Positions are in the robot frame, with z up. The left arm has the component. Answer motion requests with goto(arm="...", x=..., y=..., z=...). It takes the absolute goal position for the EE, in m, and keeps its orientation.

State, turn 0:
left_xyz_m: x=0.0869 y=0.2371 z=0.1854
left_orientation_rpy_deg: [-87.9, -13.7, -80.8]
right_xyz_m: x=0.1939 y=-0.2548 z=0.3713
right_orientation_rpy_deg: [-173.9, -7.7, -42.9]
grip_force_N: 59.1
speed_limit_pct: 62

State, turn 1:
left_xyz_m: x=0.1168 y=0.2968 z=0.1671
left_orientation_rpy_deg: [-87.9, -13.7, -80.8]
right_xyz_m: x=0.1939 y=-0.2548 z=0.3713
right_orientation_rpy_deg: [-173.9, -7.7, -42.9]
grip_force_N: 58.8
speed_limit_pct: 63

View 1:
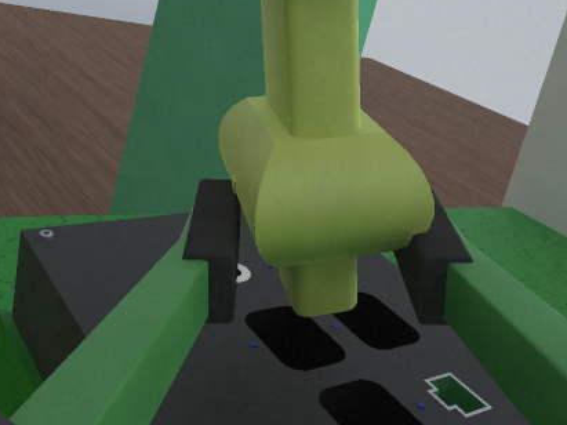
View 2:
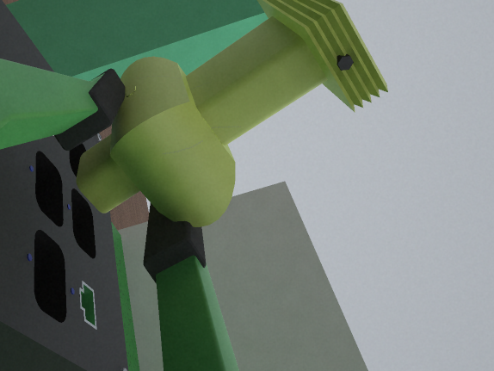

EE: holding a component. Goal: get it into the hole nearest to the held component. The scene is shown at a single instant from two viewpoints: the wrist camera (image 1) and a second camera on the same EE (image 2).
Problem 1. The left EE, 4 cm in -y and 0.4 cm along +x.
goto(arm="left", x=0.1208, y=0.2568, z=0.1671)
